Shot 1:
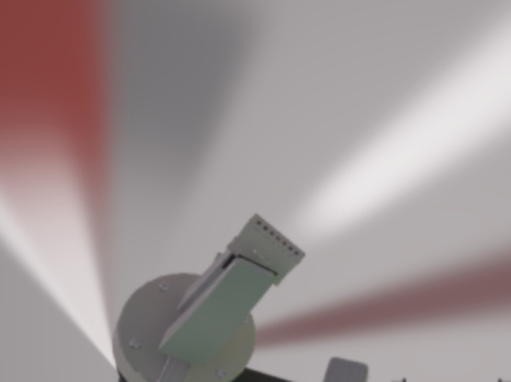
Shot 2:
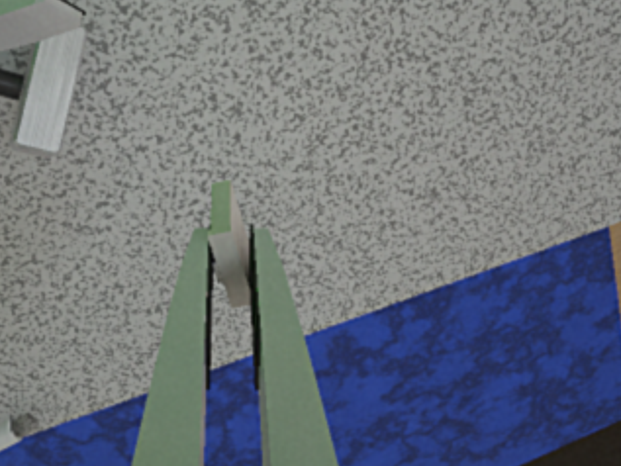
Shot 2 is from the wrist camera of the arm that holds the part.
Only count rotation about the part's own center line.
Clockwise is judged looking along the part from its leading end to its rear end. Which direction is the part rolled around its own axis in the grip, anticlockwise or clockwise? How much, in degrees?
clockwise, 14 degrees
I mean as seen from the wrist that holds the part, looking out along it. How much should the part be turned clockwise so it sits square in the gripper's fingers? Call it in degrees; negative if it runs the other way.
14
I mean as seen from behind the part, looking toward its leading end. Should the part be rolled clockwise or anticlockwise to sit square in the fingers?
clockwise
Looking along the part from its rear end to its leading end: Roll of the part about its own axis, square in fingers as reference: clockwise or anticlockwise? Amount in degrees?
anticlockwise, 14 degrees
